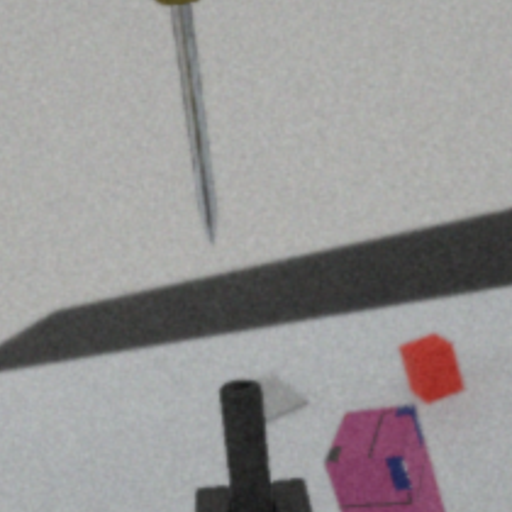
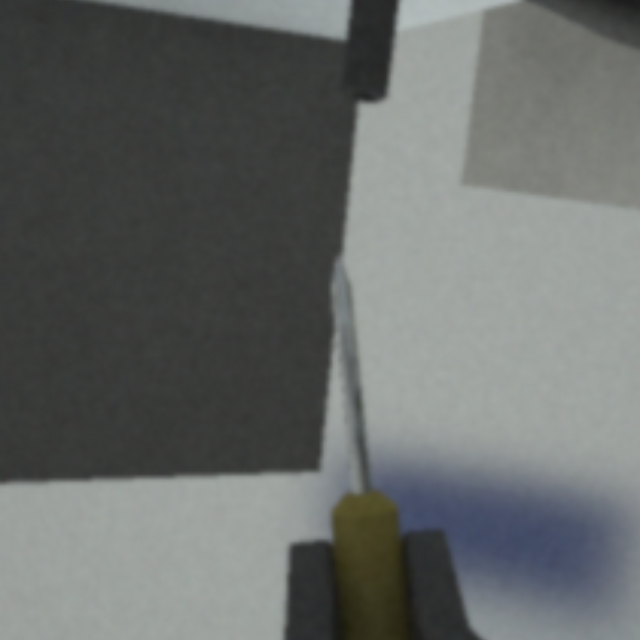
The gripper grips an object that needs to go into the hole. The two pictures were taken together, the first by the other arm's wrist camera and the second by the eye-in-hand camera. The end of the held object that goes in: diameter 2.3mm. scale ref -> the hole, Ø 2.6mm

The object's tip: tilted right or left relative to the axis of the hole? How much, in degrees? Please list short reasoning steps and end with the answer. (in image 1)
Tip at (212, 245)
20 mm back along its center line: (188, 68)
If it were straight, that would be at (193, 66)
The difference has a component of 4.0 px left
At about 9.4 px/mm, that's 4.0 / 9.4 = 0.4 mm
Its tail end leans asin(0.4 / 20) = 1° that way, so its tip points right
Final answer: right, 1°
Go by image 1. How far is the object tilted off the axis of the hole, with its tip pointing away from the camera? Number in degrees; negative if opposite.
13
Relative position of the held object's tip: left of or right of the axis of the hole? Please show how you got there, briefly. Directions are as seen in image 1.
Tip at (212, 245), hole at (240, 385)
Gap along the axis ≈ 17.6 mm
Pushed straight in, it lands at (227, 385)
Its miss has a component of 12.3 px left
Scale that way ≈ 8.05 px/mm
Offset = 12.3 / 8.05 = 1.5 mm
Final answer: left
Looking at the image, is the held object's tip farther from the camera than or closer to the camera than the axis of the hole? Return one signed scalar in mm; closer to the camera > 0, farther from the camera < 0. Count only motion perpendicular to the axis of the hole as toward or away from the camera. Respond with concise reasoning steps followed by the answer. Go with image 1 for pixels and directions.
Image 1: tip at (212, 245), hole at (240, 385)
Image 2: tip at (338, 256), hole at (363, 96)
Let g be the gap along the axis, d the offset away from image 1's camera, and s the offset to the right in image 1
s ≈ -1.5 mm
In image 1 it looks 16.6 mm out along the axis: 0.93 g + 0.37 d = 16.6
In image 2 it looks -0.5 mm across the axis (right is positive): -0.99 d - 0.12 s = -0.5
Solving: g = 17.6 mm, d = 0.7 mm
Final answer: -0.7
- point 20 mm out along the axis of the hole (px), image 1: (223, 225)
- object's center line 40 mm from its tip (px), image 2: (374, 617)
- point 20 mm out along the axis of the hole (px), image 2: (340, 277)
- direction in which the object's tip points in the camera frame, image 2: [-0.10, -0.99, 0.03]
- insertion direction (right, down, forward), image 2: [0.12, -0.99, 0.02]
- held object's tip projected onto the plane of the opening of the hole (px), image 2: (358, 100)
